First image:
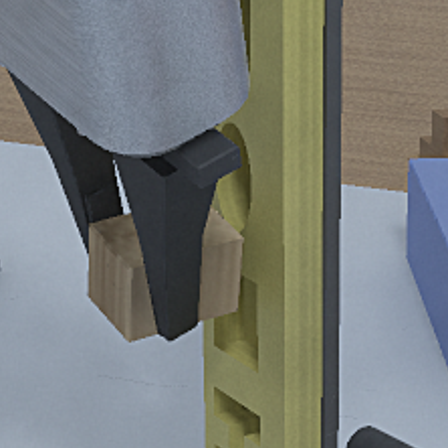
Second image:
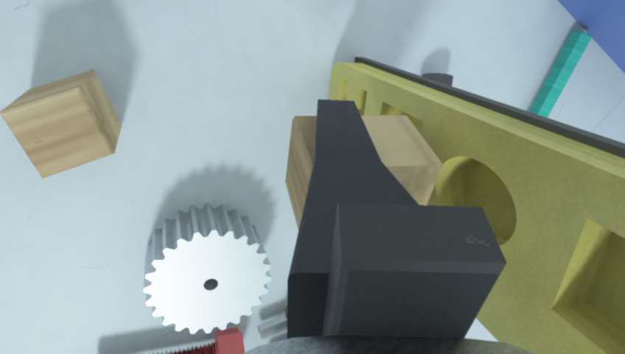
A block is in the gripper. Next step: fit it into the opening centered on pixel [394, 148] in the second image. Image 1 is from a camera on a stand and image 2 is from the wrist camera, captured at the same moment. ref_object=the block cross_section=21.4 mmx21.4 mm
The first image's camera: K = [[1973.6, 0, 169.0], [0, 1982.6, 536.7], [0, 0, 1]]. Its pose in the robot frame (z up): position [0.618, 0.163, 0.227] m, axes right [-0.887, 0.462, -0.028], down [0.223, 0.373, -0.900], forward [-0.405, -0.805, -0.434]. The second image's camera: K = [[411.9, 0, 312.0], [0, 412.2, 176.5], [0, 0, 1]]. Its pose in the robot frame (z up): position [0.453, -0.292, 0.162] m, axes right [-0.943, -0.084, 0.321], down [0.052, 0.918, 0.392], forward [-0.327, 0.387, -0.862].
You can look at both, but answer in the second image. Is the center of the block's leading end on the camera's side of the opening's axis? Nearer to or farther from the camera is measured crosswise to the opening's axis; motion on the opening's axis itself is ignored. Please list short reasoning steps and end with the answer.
The second image: leading end at [413, 171], opening at [394, 148]
The first image: leading end at [220, 252], opening at [235, 315]
Let g be the gap along the axis, d the offset away from the second image's camera, and s the offset downward in the second image
s ≈ 6.8 mm
In the second image it looks -4.9 mm out along the axis: 0.86 g + 0.51 d - 0.02 s = -4.9
In the first image it looks -16.1 mm across the axis (down is positive): 1.0 d = -16.1
Solving: g = 4.0 mm, d = -16.1 mm
Final answer: Yes
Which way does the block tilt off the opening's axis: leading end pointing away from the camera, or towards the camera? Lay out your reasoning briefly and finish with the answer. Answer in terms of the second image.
If it were straight, the block would be seen about 57° from end-on
It's seen about 61° from end-on
Its back end leans 61 - 57 = 4° away from the camera, so its leading end points towards the camera
Final answer: Towards
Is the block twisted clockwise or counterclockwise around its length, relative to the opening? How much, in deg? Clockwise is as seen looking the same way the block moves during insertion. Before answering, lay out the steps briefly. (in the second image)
Across its leading end, its midline runs from [403, 199] to [424, 140]
Matched to the opening, that would run from [407, 205] to [419, 135]
So it's rolled about 16° clockwise
Final answer: 16° clockwise
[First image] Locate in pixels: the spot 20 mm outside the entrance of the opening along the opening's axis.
[164, 329]
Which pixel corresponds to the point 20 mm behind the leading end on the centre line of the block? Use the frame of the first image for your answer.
[150, 271]
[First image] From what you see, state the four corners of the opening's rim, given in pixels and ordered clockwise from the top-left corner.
[212, 258], [257, 283], [258, 373], [214, 345]
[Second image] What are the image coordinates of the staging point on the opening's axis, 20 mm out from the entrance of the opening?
[333, 149]
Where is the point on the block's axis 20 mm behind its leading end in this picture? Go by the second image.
[341, 174]
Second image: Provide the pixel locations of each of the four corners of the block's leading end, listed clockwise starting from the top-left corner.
[409, 119], [443, 164], [418, 225], [390, 177]
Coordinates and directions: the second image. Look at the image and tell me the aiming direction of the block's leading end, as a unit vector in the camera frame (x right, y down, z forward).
[0.97, -0.04, 0.26]
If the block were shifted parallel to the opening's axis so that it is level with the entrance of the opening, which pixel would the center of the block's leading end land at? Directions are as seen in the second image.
[426, 171]
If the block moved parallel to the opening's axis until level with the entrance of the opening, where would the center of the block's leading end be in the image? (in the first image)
[234, 249]
